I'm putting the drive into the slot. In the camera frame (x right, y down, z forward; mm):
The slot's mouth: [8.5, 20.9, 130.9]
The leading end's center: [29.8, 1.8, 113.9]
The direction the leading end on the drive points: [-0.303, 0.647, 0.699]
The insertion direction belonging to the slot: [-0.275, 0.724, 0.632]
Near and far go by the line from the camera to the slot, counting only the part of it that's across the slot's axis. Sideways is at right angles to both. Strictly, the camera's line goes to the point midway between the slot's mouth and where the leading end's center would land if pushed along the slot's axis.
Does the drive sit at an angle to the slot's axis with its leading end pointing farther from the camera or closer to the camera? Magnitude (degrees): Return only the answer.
4° farther

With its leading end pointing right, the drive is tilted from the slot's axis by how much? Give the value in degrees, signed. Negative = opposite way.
-4

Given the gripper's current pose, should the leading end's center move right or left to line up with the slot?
Left
